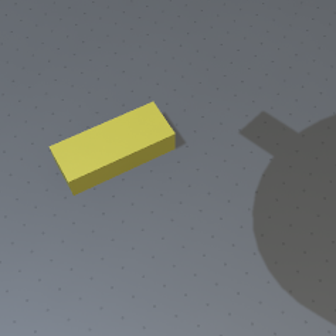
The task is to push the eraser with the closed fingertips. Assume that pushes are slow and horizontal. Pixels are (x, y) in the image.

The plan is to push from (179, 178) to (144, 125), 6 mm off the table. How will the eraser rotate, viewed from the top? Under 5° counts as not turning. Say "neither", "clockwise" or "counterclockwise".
counterclockwise
